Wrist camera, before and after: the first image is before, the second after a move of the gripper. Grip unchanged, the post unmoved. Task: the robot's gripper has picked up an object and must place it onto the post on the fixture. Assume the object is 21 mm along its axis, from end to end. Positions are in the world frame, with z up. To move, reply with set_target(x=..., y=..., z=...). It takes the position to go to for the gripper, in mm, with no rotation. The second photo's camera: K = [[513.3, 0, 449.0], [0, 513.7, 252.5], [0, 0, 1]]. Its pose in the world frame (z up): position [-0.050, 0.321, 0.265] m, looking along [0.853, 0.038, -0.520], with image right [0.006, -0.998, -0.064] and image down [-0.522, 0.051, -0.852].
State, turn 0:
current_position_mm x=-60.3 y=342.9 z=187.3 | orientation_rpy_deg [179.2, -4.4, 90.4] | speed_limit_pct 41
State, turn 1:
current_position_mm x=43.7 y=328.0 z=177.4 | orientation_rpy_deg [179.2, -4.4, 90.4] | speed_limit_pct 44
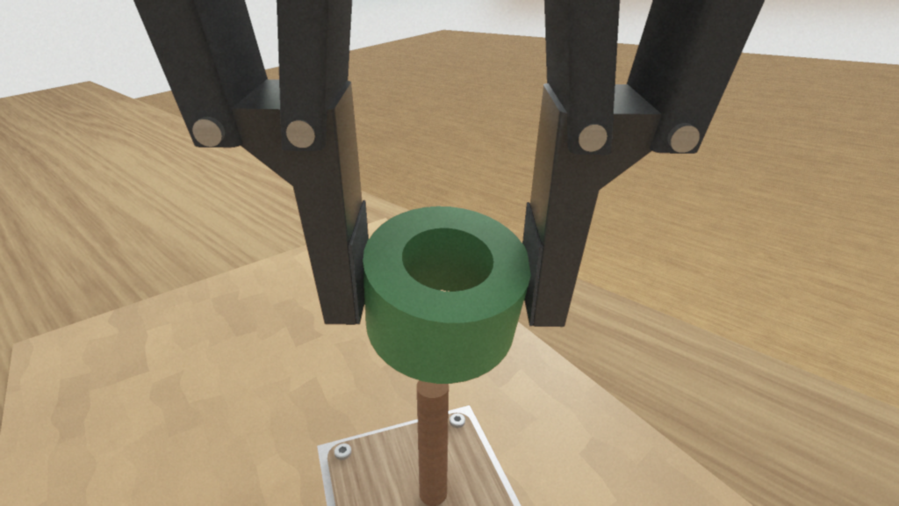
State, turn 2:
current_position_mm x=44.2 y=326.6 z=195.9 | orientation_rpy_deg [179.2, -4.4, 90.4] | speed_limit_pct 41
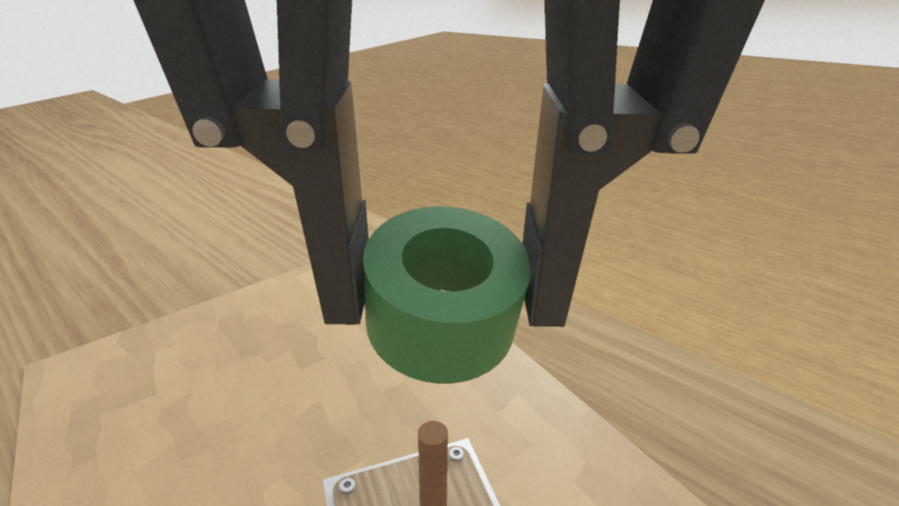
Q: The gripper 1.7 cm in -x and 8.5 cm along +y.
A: set_target(x=27.2, y=411.6, z=195.9)
